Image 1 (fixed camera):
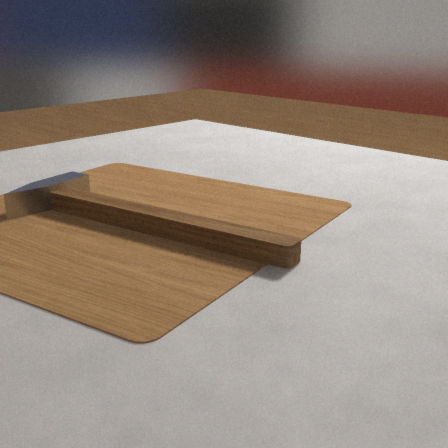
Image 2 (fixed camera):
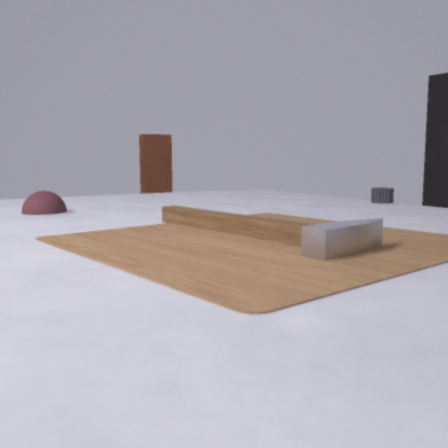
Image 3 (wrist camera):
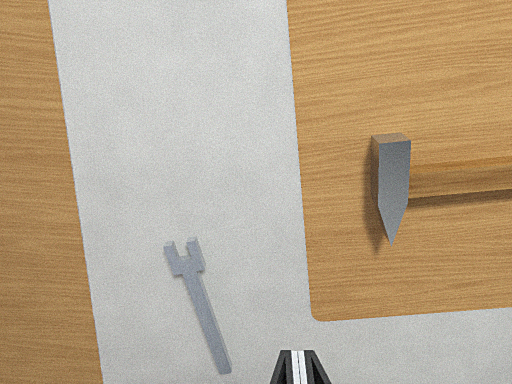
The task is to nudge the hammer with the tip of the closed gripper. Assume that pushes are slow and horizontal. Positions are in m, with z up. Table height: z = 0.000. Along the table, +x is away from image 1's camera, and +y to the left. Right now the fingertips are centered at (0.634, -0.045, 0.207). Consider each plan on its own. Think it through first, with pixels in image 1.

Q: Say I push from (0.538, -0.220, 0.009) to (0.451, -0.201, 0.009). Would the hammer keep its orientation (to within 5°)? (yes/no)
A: Center of mass: (67, 196)
Path: (163, 204) to (129, 237)
Looking along the push, its line passes 0.095 m left of the center of mass.
Pushing on the left turns it clockwise.
Answer: no

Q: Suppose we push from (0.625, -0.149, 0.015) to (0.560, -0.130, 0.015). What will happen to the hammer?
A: Center of mass: (67, 196)
Path: (105, 175) to (72, 192)
Looking along the push, its line passes 0.002 m left of the center of mass.
That leaves almost no lever to turn it.
Answer: It slides along with almost no turn.
